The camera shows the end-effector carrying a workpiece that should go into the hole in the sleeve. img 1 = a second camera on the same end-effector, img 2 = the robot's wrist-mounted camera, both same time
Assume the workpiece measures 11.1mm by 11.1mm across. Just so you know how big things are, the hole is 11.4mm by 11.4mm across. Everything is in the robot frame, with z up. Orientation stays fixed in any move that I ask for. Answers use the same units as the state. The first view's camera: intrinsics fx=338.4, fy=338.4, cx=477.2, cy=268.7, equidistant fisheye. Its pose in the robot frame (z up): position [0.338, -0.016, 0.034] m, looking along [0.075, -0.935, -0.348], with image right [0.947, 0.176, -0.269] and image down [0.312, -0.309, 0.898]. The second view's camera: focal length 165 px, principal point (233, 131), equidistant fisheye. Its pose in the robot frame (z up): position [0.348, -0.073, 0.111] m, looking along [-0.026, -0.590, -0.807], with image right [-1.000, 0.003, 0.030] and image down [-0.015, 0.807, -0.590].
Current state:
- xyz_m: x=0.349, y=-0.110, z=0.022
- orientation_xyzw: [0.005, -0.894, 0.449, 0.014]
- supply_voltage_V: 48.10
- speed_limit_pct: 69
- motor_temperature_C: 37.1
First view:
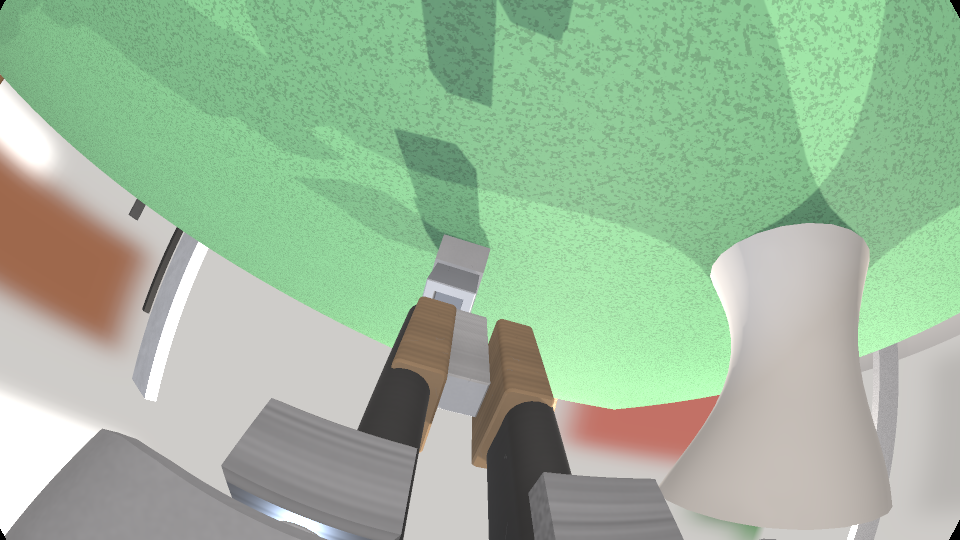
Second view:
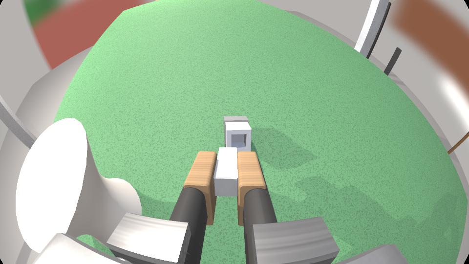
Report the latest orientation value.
[0.005, -0.894, 0.449, 0.014]
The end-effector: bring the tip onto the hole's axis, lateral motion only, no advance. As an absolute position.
x=0.340, y=-0.112, z=0.024
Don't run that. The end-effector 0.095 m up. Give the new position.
x=0.349, y=-0.110, z=0.117
